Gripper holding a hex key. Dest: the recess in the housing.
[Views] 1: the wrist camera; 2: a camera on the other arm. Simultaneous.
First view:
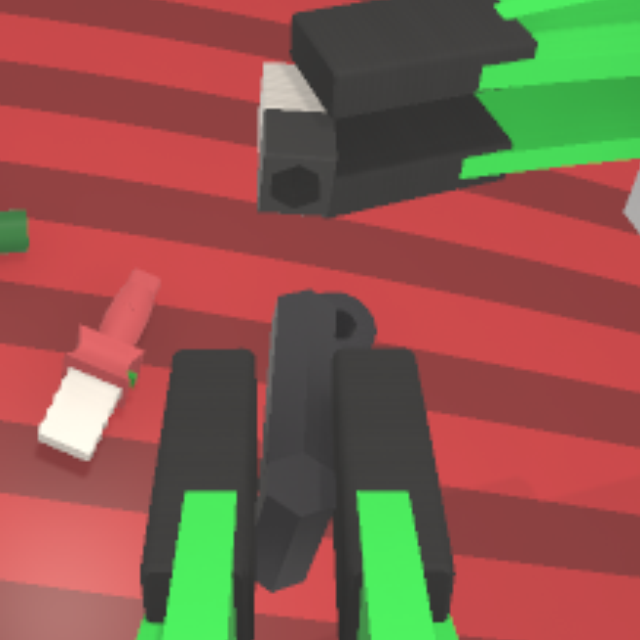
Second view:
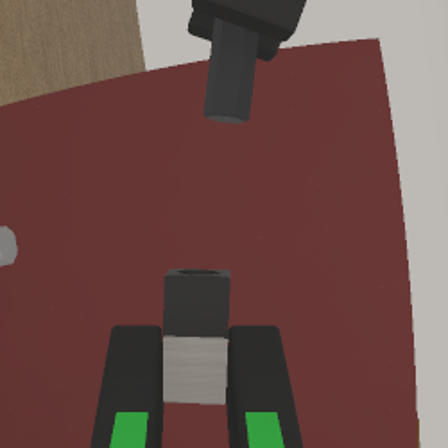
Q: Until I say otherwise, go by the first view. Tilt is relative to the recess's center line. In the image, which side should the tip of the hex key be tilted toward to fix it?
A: Left
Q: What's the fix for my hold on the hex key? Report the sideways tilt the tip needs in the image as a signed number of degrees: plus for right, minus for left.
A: -3°
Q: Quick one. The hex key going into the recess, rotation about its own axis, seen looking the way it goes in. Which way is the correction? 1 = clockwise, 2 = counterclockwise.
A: 2
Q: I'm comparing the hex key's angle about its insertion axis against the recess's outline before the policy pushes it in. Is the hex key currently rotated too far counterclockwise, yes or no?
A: No.
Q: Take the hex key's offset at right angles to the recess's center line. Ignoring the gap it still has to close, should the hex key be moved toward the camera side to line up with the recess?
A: No
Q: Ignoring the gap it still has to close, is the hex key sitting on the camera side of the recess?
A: Yes
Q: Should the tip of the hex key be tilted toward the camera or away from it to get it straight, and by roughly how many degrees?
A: Toward the camera, 6°
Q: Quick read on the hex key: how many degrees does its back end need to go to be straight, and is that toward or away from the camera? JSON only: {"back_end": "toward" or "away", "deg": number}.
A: {"back_end": "away", "deg": 6}
